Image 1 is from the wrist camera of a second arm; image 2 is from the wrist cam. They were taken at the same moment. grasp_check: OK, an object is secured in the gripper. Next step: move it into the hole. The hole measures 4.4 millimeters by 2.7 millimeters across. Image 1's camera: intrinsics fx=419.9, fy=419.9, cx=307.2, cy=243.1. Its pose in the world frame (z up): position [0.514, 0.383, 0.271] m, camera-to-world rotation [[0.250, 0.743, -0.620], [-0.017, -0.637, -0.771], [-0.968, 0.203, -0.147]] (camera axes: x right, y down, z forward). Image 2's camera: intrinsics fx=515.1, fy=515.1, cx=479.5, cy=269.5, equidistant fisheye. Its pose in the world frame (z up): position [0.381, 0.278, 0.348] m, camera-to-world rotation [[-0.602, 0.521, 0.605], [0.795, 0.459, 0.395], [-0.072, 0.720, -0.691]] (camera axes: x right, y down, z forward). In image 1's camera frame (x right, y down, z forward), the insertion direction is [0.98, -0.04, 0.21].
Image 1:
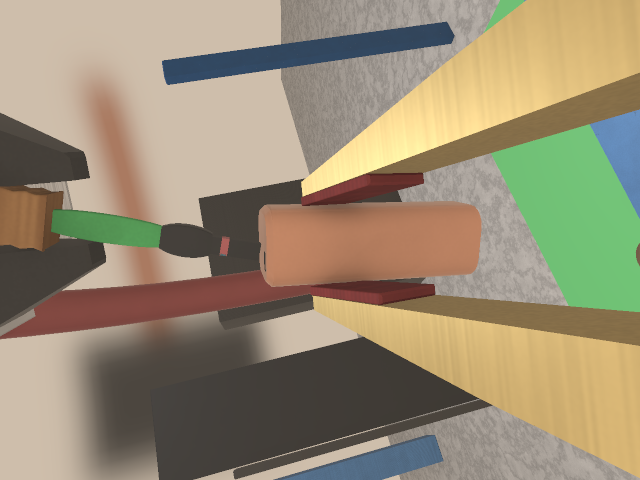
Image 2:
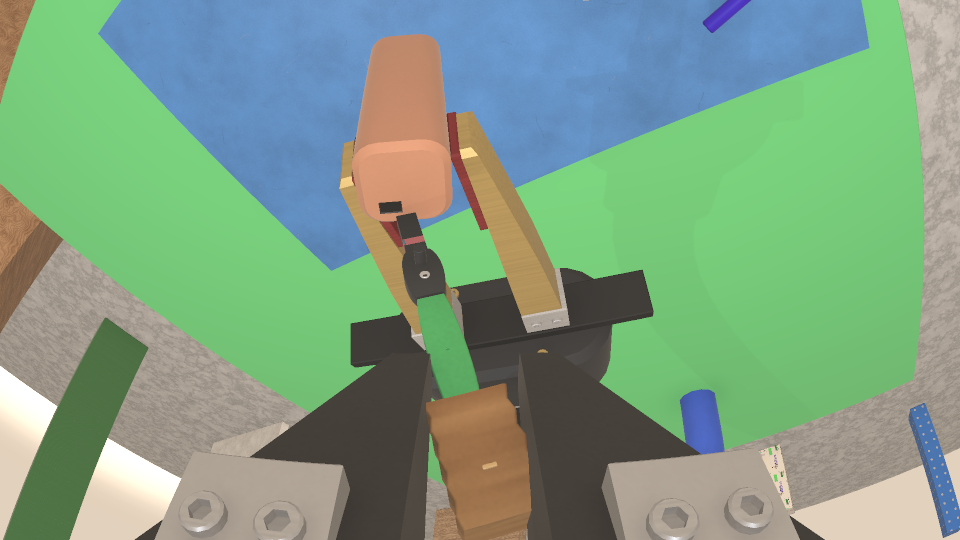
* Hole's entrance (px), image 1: (264, 261)
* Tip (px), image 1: (259, 251)
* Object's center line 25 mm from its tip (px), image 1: (152, 235)
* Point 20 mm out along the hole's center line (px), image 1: (182, 265)
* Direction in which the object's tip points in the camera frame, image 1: [0.96, 0.15, 0.22]
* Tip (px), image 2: (406, 218)
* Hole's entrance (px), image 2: (390, 207)
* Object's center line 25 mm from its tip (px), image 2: (433, 306)
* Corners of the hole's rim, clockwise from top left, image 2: (379, 203), (400, 201), (401, 211), (381, 213)
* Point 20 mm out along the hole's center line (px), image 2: (388, 279)
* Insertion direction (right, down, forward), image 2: [-0.10, -0.74, 0.67]
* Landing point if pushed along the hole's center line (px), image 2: (406, 213)
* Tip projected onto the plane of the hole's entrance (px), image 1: (265, 251)

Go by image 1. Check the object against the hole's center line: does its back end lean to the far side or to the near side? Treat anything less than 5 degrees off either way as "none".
none

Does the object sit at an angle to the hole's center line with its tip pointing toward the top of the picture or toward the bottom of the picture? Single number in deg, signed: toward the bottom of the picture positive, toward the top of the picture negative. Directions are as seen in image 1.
11.1

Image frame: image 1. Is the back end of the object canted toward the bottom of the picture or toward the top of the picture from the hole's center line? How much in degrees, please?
11.1 degrees up

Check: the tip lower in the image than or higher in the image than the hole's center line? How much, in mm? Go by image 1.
2.5 mm higher

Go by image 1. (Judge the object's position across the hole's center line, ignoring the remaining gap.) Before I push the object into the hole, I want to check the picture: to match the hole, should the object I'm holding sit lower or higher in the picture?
lower

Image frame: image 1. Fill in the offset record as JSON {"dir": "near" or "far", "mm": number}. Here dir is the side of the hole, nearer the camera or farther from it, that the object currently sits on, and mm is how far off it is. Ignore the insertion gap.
{"dir": "near", "mm": 2.7}

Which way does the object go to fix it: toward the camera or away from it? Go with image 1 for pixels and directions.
Away from the camera, 2.7 mm.

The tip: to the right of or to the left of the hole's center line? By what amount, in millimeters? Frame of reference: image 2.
3.3 mm right

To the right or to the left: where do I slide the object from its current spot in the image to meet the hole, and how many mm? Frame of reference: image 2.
To the left, 3.3 mm
